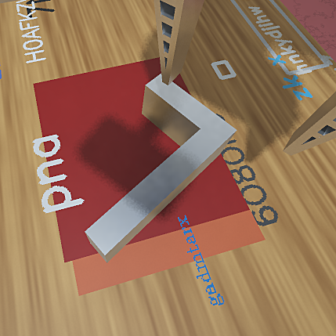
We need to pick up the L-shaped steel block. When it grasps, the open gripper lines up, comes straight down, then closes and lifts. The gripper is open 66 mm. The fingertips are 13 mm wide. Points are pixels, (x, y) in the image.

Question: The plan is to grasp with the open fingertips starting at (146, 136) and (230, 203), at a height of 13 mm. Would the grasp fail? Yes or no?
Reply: No
